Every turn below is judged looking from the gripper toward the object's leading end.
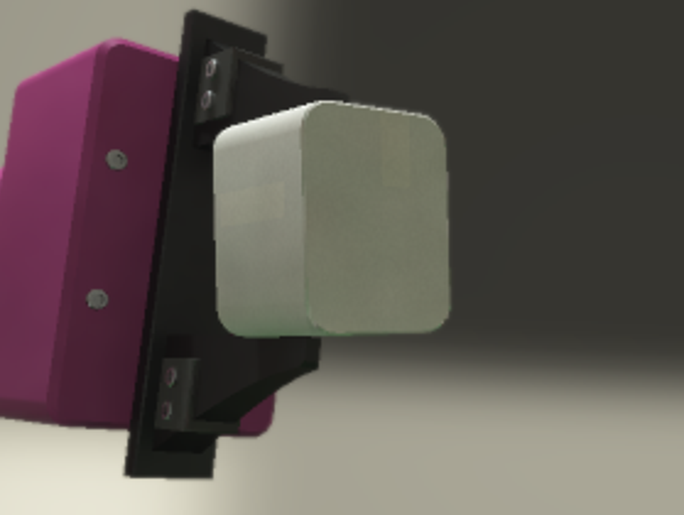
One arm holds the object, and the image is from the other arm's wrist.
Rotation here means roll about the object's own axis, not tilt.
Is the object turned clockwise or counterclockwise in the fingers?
Clockwise

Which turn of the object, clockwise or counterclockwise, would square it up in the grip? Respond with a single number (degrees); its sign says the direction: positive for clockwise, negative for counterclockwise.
-9
